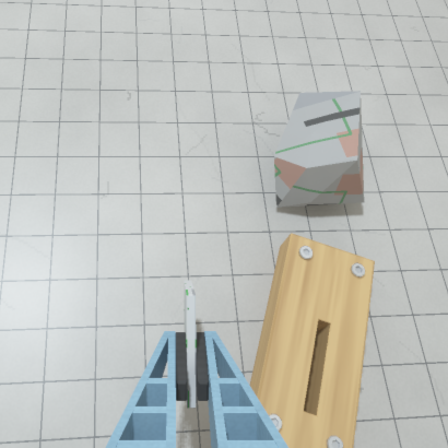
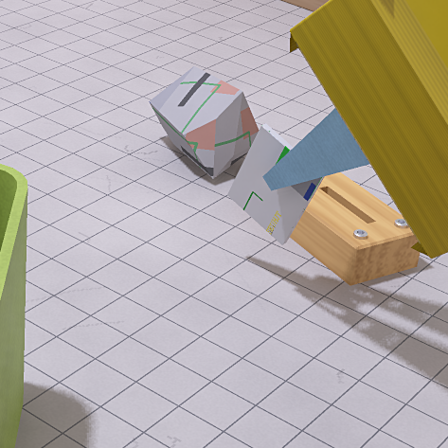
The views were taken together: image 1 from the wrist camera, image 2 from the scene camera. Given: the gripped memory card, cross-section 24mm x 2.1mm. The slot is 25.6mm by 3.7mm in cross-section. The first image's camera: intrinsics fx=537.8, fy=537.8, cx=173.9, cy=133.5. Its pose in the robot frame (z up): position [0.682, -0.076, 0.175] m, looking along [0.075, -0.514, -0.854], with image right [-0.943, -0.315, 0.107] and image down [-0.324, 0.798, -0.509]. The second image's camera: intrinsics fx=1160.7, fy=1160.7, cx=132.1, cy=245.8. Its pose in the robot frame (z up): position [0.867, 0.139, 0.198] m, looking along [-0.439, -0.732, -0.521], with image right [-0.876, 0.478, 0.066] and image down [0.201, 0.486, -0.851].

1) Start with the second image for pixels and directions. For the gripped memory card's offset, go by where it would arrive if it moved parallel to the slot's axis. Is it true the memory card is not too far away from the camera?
Yes
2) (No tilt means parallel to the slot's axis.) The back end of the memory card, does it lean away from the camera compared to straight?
No
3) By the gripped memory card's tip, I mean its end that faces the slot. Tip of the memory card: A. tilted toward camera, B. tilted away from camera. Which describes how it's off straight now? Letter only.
B
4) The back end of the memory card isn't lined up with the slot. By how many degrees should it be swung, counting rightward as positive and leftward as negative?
-15°
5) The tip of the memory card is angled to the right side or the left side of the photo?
It is angled to the left side.
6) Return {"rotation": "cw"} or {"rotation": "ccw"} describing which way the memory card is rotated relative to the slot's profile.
{"rotation": "ccw"}
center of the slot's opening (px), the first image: (317, 365)
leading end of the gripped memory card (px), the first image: (187, 324)
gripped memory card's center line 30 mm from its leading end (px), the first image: (191, 348)
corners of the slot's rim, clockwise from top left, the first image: (318, 319), (330, 323), (316, 415), (303, 411)
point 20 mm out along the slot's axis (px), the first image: (344, 354)
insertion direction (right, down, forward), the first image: [-0.11, 0.51, 0.85]
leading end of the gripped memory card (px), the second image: (256, 218)
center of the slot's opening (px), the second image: (347, 204)
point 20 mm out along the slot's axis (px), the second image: (357, 149)
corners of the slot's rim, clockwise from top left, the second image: (319, 187), (327, 185), (376, 220), (367, 223)
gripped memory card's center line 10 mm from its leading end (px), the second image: (267, 198)
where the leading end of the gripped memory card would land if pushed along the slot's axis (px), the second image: (254, 231)
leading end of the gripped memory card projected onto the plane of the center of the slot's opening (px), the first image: (185, 327)
